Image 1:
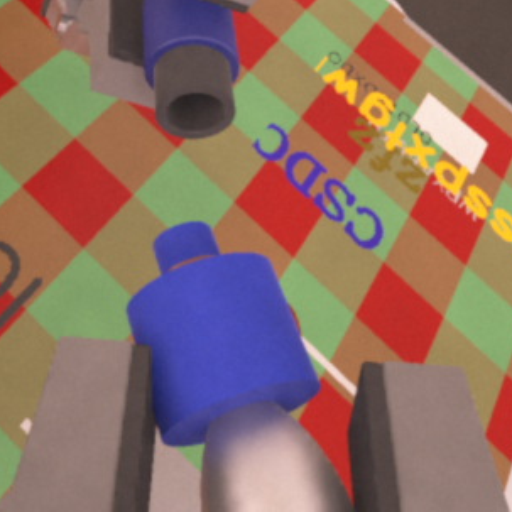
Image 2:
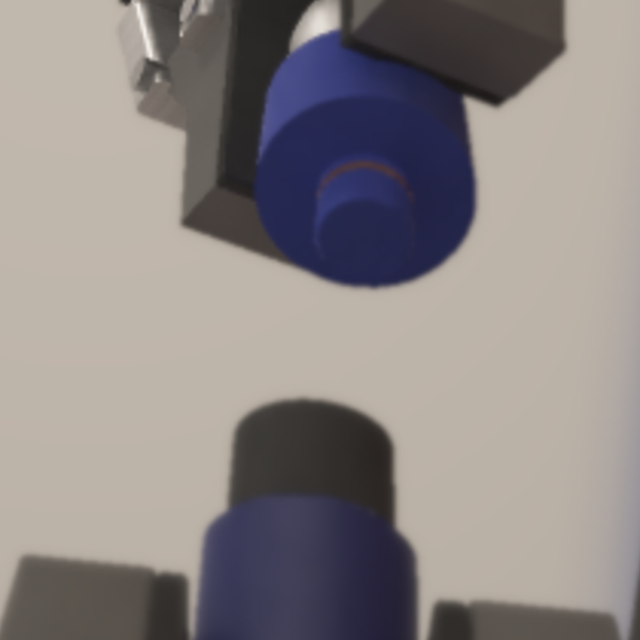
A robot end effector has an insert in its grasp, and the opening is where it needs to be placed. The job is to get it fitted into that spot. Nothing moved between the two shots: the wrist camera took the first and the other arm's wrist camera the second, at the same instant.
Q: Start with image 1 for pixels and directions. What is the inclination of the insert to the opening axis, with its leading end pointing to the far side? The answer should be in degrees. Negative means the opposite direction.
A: -8.9

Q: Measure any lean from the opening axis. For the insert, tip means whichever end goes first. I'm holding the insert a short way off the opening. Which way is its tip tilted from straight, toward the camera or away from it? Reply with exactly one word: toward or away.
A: toward

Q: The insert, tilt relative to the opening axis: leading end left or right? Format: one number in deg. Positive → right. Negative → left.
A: -14.7

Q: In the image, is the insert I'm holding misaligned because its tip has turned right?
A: No
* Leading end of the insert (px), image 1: (181, 236)
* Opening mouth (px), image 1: (195, 113)
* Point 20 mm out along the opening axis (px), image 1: (204, 228)
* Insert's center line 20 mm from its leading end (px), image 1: (232, 387)
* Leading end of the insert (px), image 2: (364, 240)
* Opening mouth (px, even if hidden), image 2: (313, 447)
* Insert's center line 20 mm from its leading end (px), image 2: (364, 130)
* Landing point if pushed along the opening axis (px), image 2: (362, 439)
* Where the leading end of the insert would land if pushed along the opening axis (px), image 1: (174, 124)
